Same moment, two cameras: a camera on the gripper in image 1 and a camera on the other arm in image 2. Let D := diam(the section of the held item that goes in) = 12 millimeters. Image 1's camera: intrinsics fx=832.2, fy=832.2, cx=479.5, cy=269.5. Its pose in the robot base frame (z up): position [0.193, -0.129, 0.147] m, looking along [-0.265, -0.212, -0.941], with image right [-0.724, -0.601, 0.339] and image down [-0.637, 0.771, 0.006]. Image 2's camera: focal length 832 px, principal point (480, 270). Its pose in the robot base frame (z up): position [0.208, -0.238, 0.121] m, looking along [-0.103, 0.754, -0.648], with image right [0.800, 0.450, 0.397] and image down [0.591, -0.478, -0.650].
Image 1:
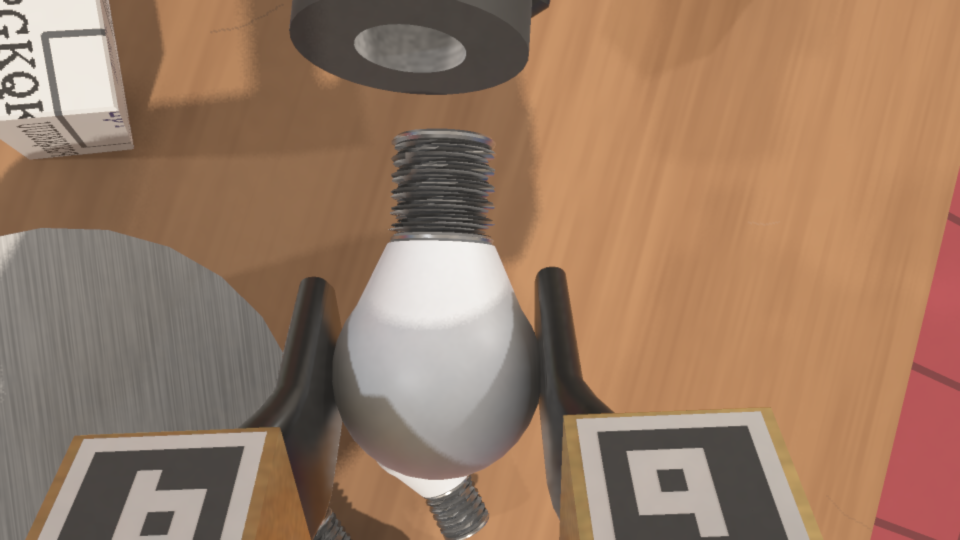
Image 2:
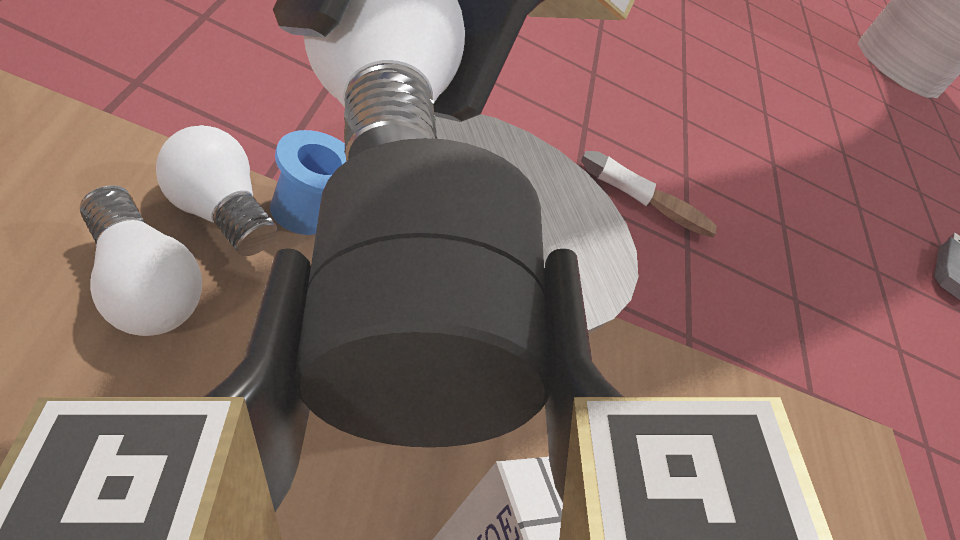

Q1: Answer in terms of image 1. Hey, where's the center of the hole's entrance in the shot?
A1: (410, 50)
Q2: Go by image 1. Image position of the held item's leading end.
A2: (444, 139)
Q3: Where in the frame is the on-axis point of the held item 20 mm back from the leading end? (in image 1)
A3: (439, 317)
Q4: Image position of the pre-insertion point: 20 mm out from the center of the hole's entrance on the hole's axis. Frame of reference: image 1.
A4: (396, 225)
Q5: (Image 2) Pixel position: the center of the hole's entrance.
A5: (431, 217)
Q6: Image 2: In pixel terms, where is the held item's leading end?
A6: (392, 157)
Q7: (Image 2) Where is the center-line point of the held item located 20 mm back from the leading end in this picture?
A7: (386, 60)
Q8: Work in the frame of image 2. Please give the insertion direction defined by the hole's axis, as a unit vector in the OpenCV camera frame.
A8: [0.00, 0.81, -0.59]
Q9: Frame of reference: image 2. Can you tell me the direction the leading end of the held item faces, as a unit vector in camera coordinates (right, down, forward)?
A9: [0.11, 0.77, -0.63]
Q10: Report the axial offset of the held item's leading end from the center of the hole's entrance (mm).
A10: 9.0
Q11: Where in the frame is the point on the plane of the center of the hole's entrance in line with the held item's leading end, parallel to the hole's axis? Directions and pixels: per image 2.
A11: (387, 212)
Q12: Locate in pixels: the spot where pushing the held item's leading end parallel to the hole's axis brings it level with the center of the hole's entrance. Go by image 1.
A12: (449, 63)
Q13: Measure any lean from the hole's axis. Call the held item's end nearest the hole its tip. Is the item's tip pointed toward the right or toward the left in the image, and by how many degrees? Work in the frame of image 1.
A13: Toward the left, 3°
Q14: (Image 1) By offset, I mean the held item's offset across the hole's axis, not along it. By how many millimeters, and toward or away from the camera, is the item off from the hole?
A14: 2.7 mm away from the camera.
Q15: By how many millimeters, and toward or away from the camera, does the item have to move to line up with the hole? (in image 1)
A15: 2.7 mm toward the camera.
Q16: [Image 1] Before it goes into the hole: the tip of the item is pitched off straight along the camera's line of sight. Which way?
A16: Toward the lens
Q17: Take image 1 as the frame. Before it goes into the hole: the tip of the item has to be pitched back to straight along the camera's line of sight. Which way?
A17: Away from the lens
